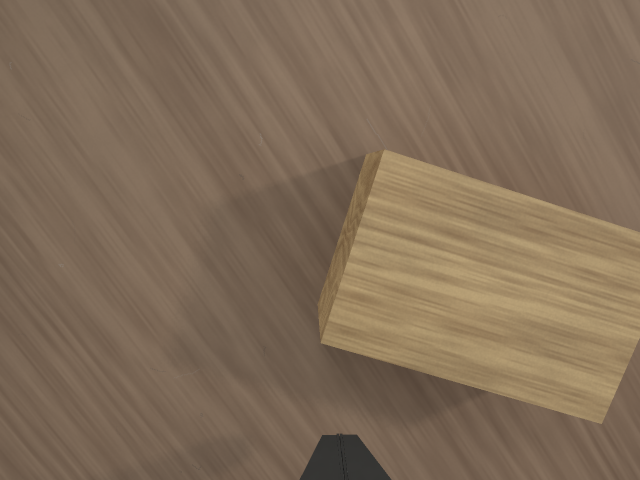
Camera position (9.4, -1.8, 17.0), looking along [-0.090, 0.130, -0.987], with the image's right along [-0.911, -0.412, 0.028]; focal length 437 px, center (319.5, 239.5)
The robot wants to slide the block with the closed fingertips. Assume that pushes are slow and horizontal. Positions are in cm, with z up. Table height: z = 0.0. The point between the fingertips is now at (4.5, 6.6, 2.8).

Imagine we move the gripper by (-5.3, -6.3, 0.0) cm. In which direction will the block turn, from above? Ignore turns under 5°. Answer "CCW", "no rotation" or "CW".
CCW
